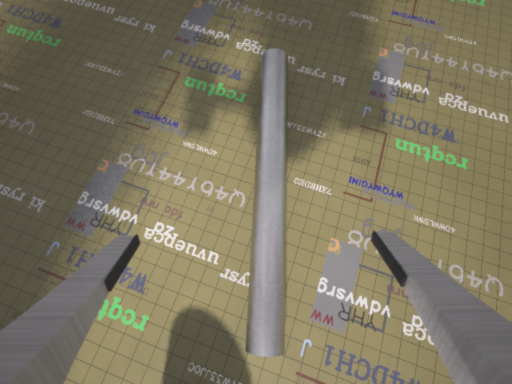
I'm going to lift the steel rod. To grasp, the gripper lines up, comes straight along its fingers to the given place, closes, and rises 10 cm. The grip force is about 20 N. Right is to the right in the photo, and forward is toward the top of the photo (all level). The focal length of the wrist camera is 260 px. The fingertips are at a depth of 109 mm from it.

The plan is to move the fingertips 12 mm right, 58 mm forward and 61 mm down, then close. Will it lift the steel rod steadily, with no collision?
Yes.

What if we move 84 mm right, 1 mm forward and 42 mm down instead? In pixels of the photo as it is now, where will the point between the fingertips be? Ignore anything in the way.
[402, 246]

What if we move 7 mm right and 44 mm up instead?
[281, 212]
